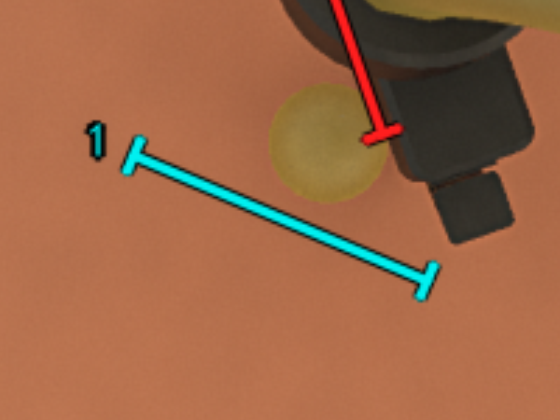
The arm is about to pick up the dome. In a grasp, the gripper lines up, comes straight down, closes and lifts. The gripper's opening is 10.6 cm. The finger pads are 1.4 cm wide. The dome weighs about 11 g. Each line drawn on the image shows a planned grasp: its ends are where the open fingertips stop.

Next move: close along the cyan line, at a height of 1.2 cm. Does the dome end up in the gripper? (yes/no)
no
